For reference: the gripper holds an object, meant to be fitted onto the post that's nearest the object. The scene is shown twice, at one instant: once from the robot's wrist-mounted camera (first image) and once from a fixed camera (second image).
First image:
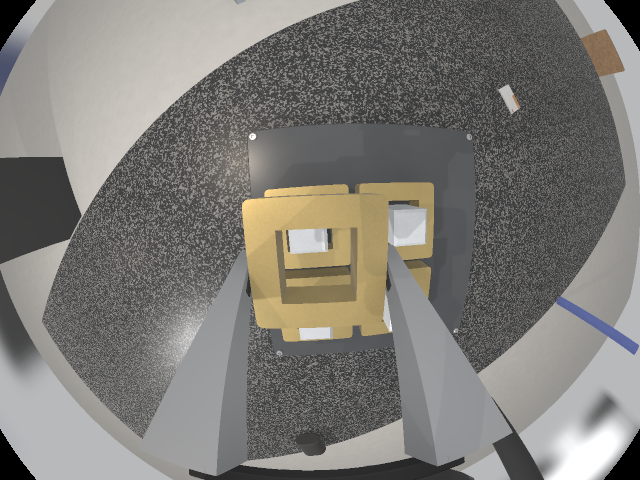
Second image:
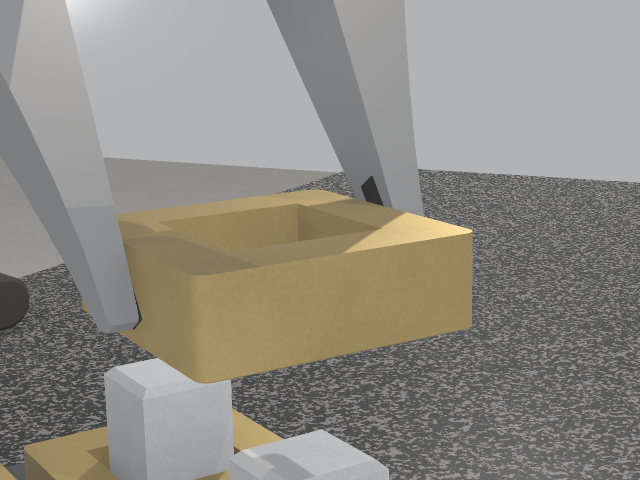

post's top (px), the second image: (307, 454)
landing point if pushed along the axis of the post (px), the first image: (316, 241)
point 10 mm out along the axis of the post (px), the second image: (306, 409)
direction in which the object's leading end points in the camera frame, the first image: [-0.02, -0.22, 0.98]
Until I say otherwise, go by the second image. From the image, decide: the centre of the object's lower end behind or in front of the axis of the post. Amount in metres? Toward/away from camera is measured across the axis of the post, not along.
behind, 0.001 m
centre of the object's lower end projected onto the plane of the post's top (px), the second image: (274, 453)
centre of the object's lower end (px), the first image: (317, 255)
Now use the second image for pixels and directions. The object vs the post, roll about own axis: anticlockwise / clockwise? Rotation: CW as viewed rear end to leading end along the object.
clockwise
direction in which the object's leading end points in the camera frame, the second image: [0.02, 0.98, 0.22]
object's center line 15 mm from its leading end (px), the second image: (267, 245)
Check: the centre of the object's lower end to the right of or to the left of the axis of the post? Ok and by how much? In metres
left, 0.007 m
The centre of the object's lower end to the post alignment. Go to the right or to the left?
right
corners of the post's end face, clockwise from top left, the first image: (290, 219), (323, 217), (325, 249), (293, 251)
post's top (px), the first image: (307, 234)
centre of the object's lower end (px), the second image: (269, 317)
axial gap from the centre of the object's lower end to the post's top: 0.030 m
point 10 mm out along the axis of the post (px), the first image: (307, 238)
